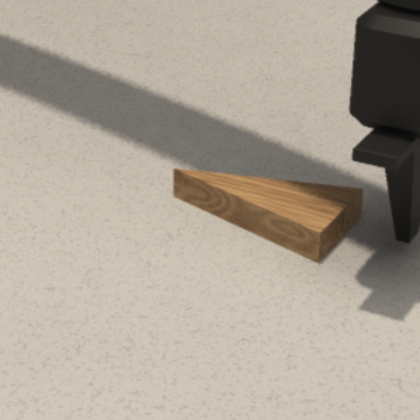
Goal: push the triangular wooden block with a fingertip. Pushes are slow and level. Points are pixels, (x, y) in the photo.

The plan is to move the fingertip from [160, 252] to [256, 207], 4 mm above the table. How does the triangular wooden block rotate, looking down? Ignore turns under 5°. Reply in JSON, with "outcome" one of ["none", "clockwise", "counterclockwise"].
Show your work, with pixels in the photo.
In the photo, it goes mostly right.
The center of mass is at [283, 210]. Projected to the push's height, it's at [282, 216].
The push's line passes above the center of mass.
Pushing right, above the center of mass, turns it clockwise.
Answer: {"outcome": "clockwise"}
